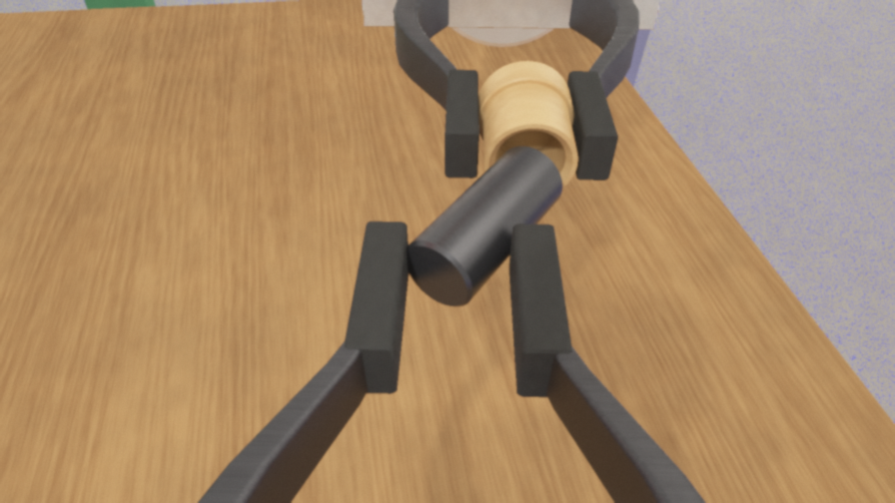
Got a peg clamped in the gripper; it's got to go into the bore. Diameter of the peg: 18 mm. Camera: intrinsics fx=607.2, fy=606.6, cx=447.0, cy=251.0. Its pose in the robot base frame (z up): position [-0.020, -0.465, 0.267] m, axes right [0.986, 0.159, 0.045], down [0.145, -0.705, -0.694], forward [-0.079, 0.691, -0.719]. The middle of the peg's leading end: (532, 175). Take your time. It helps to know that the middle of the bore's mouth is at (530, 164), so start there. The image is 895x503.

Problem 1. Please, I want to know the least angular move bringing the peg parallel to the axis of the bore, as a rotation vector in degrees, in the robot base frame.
[-3, 1, 33]
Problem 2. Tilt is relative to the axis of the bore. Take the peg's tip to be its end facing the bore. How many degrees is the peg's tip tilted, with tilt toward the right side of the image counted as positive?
33°
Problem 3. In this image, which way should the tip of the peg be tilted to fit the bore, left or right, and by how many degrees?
Left, 33 degrees
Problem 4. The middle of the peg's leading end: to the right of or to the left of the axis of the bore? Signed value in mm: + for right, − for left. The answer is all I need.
0
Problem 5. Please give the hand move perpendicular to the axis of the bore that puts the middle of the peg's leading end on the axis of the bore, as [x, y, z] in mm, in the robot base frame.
[0.0, 0.0, 0.1]
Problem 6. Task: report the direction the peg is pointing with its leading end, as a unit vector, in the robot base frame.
[0.43, 0.90, 0.02]
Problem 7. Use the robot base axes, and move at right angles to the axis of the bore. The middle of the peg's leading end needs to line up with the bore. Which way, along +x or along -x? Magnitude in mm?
0 mm
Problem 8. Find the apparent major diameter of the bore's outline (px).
71
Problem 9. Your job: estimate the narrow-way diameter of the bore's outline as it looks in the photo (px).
57
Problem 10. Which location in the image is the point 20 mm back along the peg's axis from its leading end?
(490, 219)
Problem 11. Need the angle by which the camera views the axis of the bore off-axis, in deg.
36
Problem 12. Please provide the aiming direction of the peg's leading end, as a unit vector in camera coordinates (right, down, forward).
[0.57, -0.59, 0.57]
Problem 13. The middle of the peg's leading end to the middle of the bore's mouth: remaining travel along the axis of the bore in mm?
5 mm
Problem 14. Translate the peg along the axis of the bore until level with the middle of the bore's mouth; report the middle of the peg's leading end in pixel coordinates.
(530, 164)
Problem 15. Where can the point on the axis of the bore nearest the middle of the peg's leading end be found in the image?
(532, 175)
